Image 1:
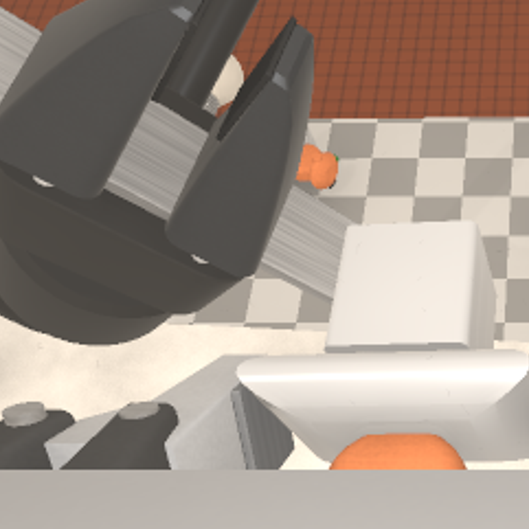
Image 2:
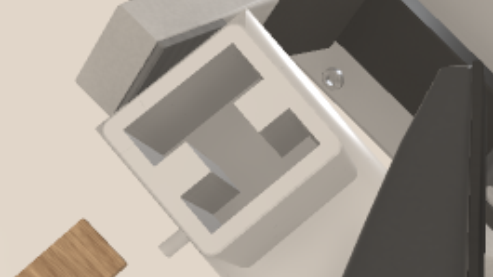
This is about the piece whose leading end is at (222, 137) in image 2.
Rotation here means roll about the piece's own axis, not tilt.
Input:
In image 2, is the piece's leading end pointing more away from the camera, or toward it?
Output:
Toward
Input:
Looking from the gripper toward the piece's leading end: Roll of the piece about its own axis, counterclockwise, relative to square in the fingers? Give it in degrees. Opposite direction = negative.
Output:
4
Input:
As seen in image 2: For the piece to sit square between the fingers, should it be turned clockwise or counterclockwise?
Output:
Counterclockwise
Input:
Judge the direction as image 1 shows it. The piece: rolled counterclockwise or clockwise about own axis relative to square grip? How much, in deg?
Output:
Counterclockwise, 4°
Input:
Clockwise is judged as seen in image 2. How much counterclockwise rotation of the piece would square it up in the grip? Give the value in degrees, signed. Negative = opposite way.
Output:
4
